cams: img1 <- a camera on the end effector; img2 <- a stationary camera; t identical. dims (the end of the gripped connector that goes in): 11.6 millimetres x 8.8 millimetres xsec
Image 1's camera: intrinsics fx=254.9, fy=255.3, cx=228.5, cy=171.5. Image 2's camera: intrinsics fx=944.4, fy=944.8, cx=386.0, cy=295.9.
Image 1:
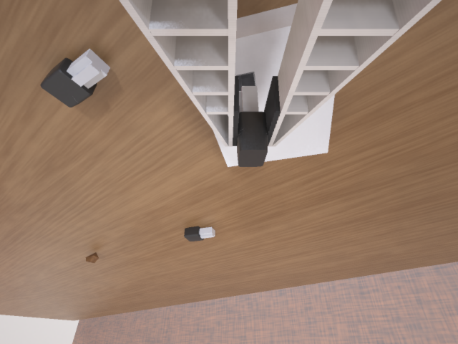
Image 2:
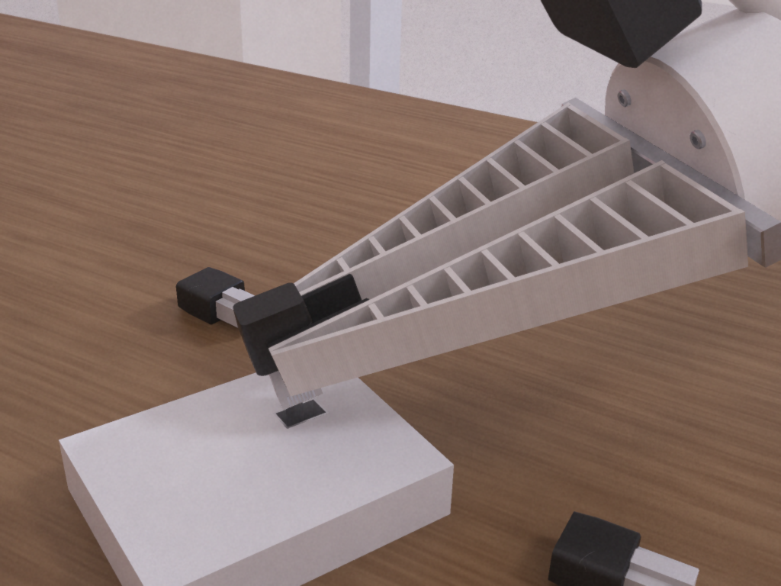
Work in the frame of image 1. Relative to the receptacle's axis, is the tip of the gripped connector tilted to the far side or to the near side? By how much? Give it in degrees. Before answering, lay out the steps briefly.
If it were straight, the gripped connector would be seen about 38° from end-on
It's seen about 52° from end-on
Its back end leans 52 - 38 = 14° to the far side, so its tip points to the near side
Answer: Near side, 14°

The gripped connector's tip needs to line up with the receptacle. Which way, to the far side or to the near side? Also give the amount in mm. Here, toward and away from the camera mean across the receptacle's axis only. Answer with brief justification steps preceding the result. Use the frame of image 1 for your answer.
Image 1: tip at (248, 94), receptacle at (247, 85)
Image 2: tip at (299, 395), receptacle at (300, 413)
Let g be the gap along the axis, d the offset away from image 1's camera, and s the offset to the right in image 1
s ≈ 0.1 mm
In image 1 it looks 3.7 mm out along the axis: 0.59 g + 0.81 d = 3.7
In image 2 it looks 4.8 mm out along the axis: 0.79 g - 0.23 d - 0.56 s = 4.8
Solving: g = 6.2 mm, d = 0.1 mm
Answer: Near side, 0.1 mm

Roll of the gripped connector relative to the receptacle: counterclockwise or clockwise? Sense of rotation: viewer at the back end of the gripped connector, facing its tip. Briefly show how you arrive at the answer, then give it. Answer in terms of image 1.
Across its tip, its midline runs from (238, 94) to (257, 94)
Matched to the receptacle, that would run from (238, 95) to (257, 92)
So it's rolled about 13° clockwise
Answer: Clockwise
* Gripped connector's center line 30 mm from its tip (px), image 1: (251, 154)
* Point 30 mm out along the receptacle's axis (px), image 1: (250, 131)
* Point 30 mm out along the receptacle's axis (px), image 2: (298, 321)
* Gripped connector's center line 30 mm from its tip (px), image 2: (269, 310)
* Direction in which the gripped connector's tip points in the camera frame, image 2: [0.20, 0.79, 0.58]
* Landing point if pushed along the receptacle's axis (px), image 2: (300, 413)
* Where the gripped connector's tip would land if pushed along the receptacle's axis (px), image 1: (247, 85)

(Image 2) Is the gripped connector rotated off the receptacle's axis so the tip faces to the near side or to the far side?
Far side

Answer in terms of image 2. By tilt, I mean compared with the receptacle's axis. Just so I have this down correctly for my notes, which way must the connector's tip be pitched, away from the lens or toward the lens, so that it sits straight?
Toward

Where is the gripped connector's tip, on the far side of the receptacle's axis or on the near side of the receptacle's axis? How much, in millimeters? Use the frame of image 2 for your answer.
Near side, 0.1 mm
